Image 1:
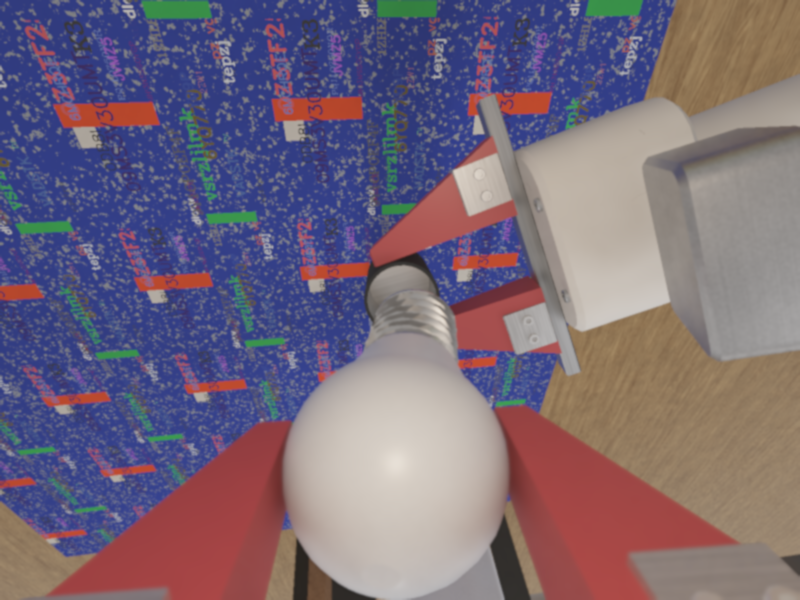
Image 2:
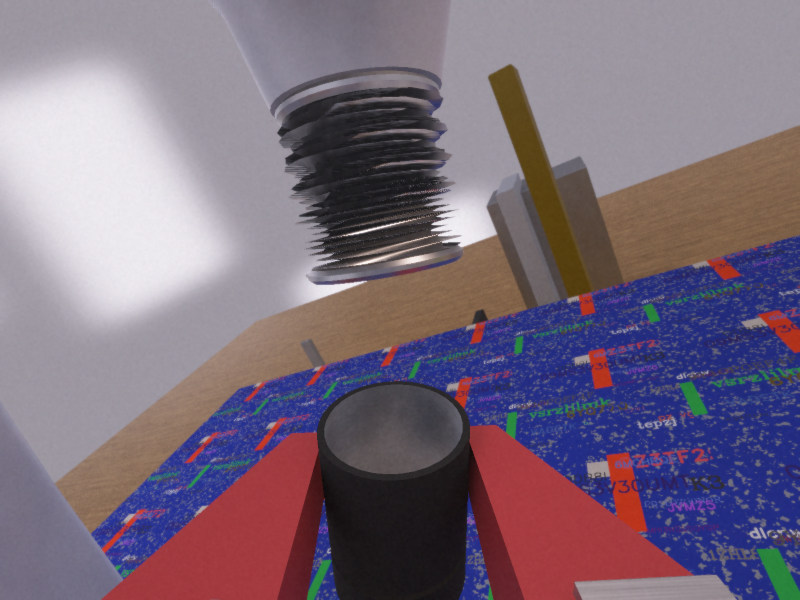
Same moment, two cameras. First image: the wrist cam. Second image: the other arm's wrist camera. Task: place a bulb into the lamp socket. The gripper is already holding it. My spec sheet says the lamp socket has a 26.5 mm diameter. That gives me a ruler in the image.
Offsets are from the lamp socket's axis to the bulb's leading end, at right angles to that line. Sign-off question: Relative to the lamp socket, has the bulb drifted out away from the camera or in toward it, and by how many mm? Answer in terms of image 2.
In toward the camera, 3 mm
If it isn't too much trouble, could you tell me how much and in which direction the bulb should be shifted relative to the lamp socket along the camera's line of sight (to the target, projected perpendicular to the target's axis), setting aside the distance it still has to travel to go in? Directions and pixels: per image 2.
3 mm away from the camera
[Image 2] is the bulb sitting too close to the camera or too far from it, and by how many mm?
too close to the camera, 3 mm
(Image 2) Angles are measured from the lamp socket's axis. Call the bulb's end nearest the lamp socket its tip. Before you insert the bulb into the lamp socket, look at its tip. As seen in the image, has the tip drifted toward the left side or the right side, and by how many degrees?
The right side, 8 degrees
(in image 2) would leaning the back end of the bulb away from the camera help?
no
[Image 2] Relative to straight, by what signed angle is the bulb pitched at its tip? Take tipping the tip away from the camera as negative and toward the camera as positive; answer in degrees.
+12°
